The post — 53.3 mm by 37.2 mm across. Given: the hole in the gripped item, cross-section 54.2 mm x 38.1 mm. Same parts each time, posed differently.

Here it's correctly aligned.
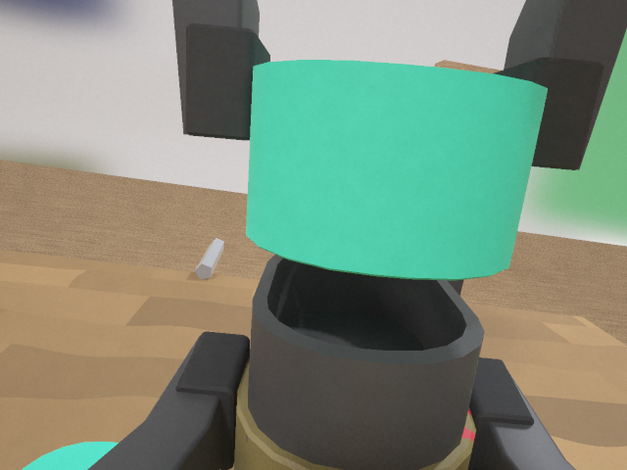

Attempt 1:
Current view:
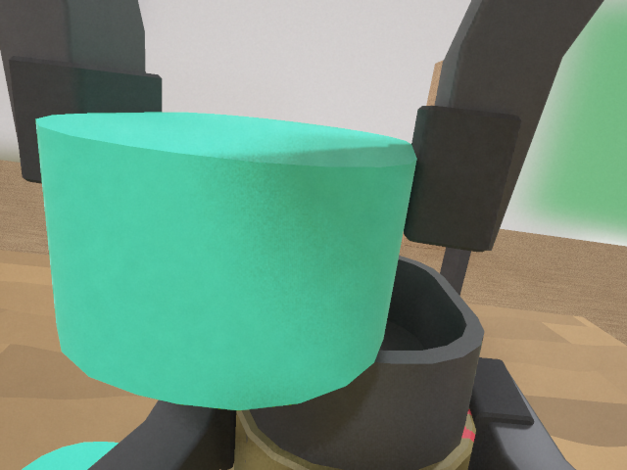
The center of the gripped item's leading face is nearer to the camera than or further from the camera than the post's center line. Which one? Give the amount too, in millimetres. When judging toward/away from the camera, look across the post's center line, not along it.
13 mm nearer

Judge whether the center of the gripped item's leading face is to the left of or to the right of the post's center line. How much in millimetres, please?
18 mm left

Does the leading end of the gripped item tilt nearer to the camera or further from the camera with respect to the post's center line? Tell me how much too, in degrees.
4° further
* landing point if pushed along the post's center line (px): (254,305)

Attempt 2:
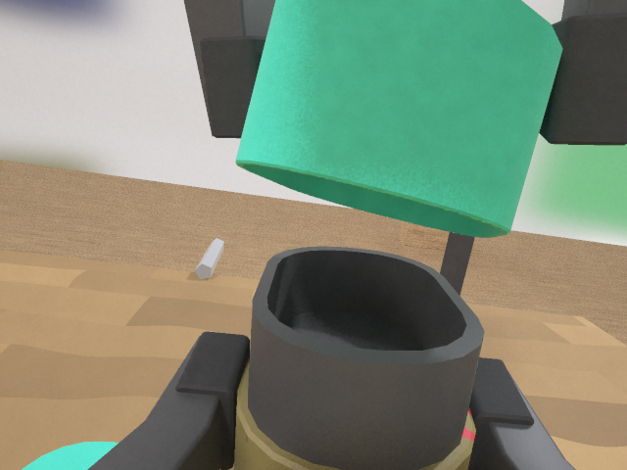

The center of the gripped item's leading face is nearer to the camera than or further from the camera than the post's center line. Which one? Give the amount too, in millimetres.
3 mm nearer

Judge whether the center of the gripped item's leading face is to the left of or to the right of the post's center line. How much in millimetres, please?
1 mm right

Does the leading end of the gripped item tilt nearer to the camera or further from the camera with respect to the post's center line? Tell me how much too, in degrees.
13° nearer
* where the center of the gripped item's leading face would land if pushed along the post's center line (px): (365,292)

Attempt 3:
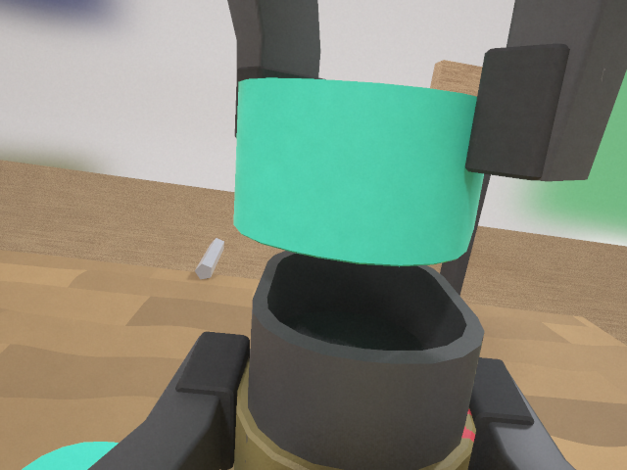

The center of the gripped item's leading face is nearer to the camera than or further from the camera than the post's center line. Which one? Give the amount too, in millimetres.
8 mm further

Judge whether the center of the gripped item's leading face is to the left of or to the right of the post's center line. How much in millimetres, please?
1 mm left

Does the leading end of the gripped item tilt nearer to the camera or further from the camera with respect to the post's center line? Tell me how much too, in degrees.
0°
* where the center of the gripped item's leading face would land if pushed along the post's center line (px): (358,273)

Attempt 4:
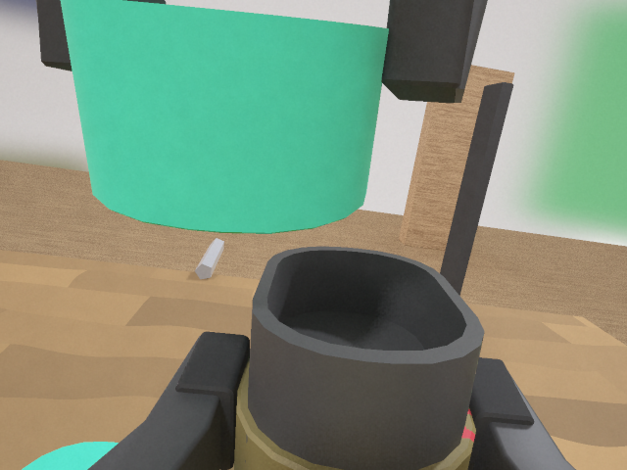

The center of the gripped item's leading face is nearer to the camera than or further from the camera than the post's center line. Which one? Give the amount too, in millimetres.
1 mm further

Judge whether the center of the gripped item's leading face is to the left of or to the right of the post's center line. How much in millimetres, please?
22 mm left

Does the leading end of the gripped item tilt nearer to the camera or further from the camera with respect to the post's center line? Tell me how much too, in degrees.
12° further
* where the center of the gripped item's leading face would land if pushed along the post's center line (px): (243,274)

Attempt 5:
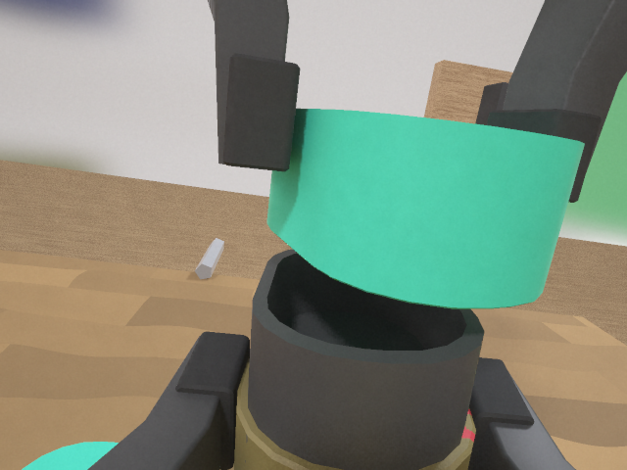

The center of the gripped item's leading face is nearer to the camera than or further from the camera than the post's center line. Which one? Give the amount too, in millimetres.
5 mm further

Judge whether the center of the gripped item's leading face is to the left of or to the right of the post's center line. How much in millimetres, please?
4 mm right

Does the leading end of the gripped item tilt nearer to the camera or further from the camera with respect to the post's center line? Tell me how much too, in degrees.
0°
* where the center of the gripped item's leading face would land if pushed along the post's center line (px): (381,280)

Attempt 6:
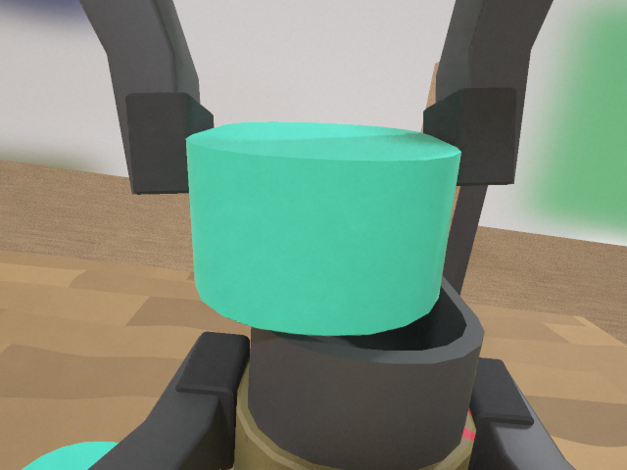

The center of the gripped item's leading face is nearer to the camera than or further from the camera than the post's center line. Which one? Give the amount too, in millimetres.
3 mm further

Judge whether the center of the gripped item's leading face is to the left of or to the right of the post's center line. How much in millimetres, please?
8 mm left

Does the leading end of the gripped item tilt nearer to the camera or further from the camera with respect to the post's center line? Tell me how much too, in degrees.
5° further
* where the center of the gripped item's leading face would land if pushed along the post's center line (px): (317,275)
